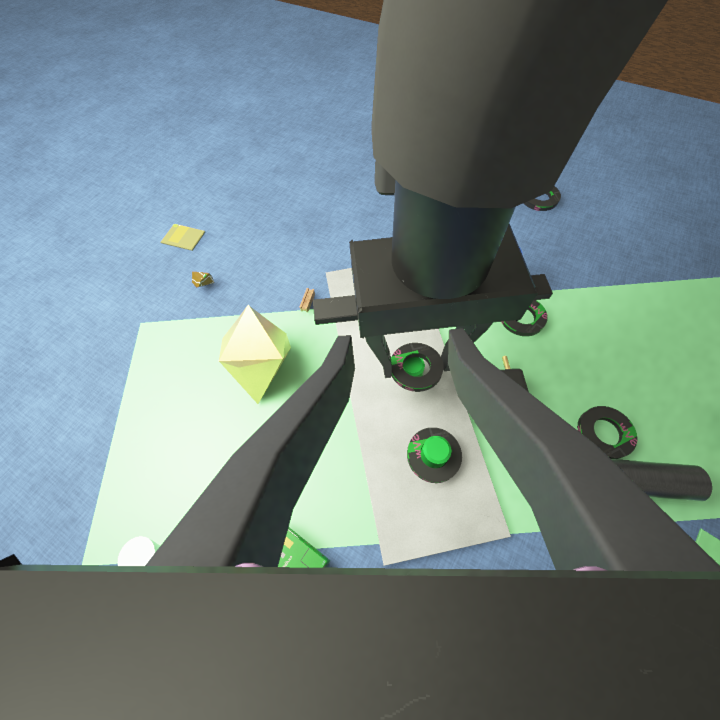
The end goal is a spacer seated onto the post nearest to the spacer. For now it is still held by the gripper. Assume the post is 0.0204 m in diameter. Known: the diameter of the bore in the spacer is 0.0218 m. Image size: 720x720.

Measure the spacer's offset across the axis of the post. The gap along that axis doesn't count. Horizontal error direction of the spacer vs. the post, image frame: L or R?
R
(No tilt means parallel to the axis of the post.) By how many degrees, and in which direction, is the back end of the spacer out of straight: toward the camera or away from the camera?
5°, away from the camera
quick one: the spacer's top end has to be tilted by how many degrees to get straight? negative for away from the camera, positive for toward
+5°
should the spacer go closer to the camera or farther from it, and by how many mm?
farther from the camera, 6.1 mm
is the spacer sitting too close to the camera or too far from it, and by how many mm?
too close to the camera, 6.1 mm
